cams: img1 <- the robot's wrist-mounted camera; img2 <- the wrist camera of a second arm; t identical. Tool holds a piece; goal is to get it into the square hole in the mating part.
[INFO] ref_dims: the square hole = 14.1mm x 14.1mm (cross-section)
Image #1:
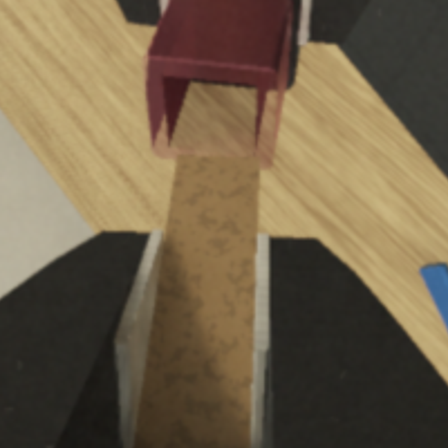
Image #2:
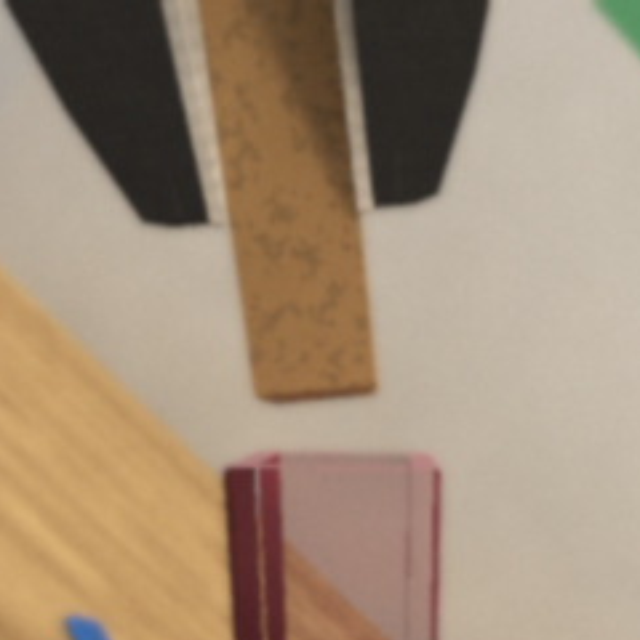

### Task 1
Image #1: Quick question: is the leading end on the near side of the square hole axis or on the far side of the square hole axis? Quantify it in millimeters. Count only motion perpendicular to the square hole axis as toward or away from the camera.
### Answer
7.0 mm to the far side
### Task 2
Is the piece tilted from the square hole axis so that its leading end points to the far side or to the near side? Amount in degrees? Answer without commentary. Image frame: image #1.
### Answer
1° to the near side
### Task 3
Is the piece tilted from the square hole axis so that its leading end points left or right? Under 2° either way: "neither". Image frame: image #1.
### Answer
Left
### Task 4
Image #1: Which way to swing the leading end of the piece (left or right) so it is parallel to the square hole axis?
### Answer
Right
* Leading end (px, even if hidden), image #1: (219, 181)
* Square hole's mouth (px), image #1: (210, 118)
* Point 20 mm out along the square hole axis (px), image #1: (183, 211)
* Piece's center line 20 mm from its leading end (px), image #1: (210, 289)
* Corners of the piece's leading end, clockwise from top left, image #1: (181, 154), (256, 157), (254, 206), (185, 203)
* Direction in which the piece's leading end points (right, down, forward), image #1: [0.02, -0.75, 0.66]
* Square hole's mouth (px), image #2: (339, 459)
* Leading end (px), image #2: (321, 398)
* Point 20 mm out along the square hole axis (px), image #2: (335, 242)
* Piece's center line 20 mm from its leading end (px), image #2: (296, 195)
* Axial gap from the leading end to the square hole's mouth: 5.8 mm
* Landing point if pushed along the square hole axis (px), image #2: (322, 453)
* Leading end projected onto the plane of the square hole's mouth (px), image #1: (225, 156)
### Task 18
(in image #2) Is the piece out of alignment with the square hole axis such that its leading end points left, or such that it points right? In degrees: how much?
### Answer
6° right
